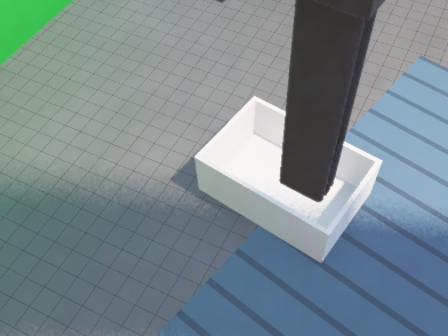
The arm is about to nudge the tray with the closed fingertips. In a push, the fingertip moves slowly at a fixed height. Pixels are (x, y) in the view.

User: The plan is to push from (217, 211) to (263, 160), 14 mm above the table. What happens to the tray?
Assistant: It slides, and turns clockwise by about 30° (seen from above).
